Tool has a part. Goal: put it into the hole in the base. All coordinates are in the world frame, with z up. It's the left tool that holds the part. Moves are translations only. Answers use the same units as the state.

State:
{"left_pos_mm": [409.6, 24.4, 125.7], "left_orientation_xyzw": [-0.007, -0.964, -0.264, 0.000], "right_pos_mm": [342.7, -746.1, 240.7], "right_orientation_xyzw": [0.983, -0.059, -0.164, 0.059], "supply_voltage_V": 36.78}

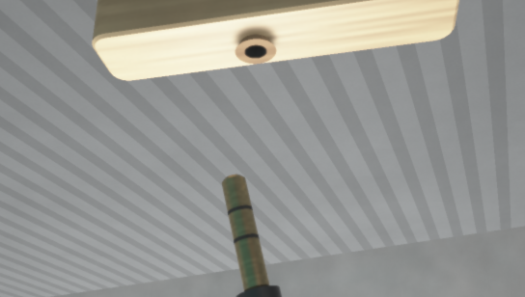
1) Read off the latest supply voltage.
36.78 V
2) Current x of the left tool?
409.6
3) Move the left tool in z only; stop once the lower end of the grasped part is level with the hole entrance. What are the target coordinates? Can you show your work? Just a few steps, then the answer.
Now at [409.6, 24.4, 125.7]
Move by [0.0, 0.0, -41.5]
x: 409.6 + 0.0 = 409.6
y: 24.4 + 0.0 = 24.4
z: 125.7 - 41.5 = 84.2
So: [409.6, 24.4, 84.2]
